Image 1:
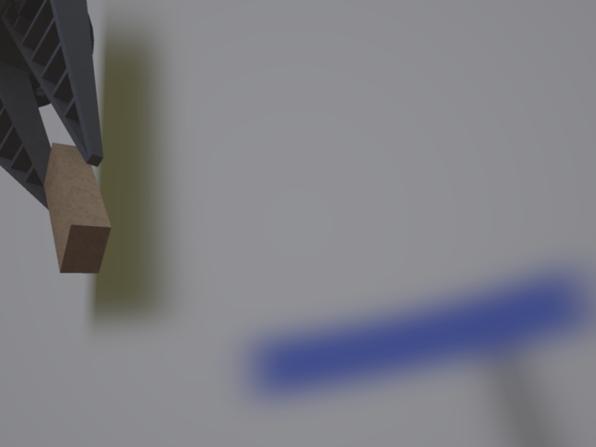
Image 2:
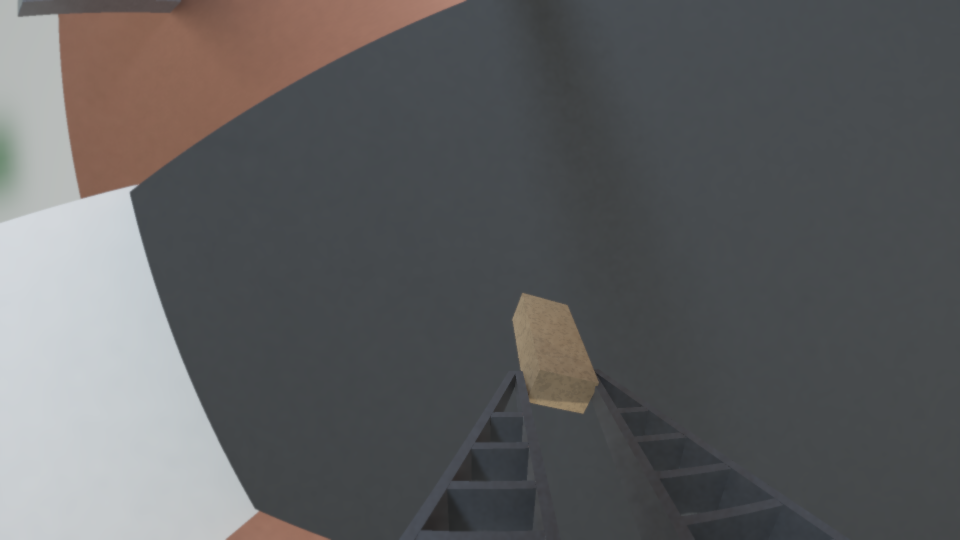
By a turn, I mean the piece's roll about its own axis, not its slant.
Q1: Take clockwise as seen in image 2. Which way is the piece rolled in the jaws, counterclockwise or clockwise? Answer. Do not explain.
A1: Clockwise
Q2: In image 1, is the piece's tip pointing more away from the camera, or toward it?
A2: Toward
